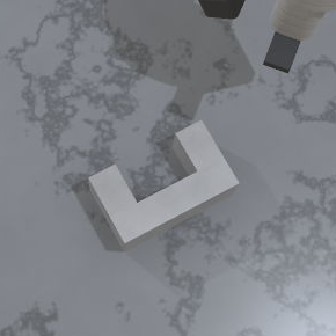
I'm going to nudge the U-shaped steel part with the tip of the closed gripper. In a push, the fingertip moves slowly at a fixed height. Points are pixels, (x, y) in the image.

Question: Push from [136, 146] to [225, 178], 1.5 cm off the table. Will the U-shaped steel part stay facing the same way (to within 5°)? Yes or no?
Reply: No
